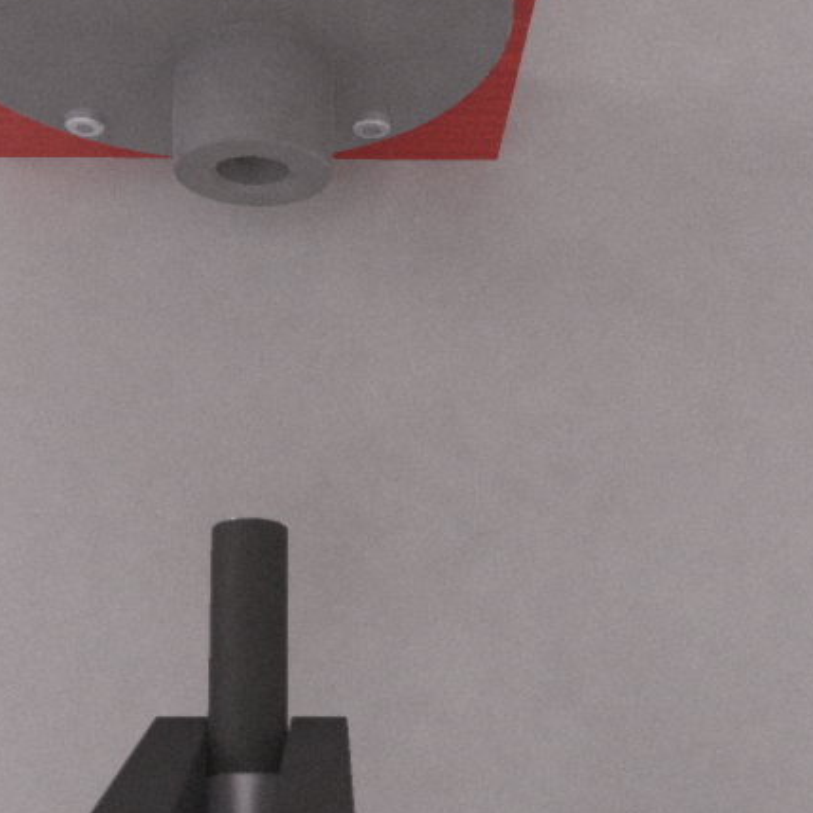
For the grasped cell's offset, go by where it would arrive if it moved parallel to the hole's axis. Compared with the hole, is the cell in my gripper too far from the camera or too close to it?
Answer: It's too close to the camera.
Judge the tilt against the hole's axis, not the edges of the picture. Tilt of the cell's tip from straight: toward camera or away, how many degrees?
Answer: Away, 7°
